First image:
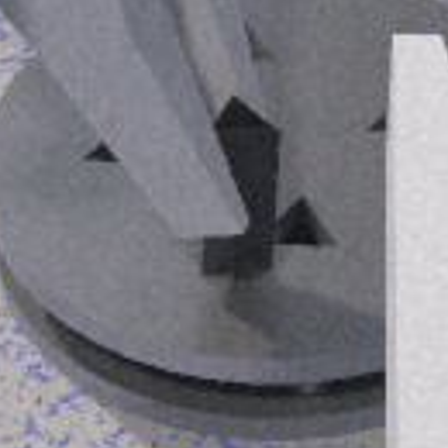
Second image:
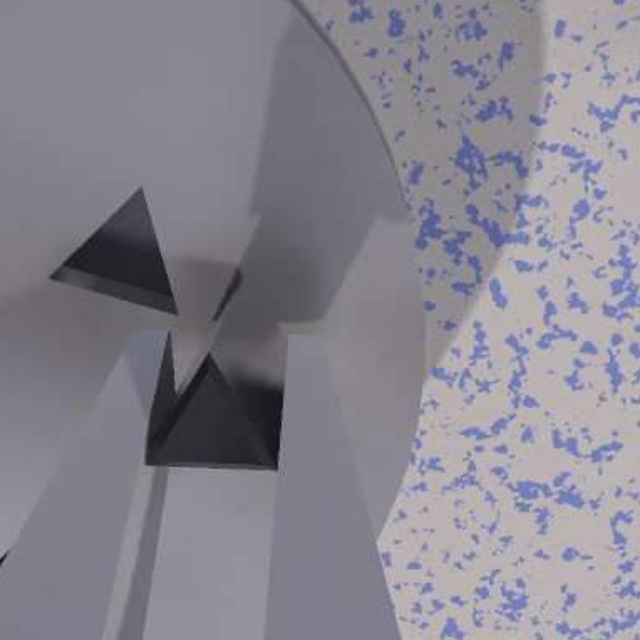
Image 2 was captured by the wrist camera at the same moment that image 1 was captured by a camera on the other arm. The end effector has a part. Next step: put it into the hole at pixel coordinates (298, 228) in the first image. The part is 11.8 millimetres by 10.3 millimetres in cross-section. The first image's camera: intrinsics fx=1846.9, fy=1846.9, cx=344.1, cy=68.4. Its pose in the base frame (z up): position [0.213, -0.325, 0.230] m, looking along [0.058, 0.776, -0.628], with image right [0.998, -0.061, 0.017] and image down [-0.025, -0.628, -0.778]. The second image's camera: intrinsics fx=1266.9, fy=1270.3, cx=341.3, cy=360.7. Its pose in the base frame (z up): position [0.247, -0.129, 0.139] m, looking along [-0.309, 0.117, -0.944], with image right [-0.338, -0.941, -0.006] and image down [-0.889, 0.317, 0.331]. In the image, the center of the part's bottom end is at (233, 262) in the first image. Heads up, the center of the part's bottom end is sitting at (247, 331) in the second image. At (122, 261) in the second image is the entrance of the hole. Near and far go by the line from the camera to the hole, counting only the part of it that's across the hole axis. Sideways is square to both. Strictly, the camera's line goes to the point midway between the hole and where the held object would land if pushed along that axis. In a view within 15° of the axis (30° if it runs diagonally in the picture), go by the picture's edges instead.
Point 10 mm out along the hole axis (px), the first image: (298, 185)
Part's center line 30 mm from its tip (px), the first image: (239, 125)
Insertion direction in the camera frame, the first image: [-0.02, 0.78, 0.63]
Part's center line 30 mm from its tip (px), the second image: (210, 426)
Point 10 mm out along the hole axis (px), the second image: (105, 286)
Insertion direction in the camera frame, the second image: [0.01, -0.33, 0.94]
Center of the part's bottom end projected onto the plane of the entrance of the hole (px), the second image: (249, 325)
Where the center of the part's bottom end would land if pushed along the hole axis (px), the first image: (233, 271)

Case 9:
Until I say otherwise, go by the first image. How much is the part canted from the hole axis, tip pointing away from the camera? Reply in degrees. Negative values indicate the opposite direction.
-1

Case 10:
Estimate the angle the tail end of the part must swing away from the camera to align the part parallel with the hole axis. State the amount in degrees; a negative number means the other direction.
-1

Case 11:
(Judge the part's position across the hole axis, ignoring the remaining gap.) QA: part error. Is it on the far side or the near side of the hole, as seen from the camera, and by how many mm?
Near side, 10.3 mm

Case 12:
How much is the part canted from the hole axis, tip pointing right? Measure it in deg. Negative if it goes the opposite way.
-3

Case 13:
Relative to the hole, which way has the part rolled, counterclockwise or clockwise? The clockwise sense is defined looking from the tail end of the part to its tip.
Counterclockwise

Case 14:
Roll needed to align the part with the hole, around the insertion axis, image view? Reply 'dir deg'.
cw 15

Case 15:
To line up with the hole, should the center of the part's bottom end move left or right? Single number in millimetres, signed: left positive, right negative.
-11.1
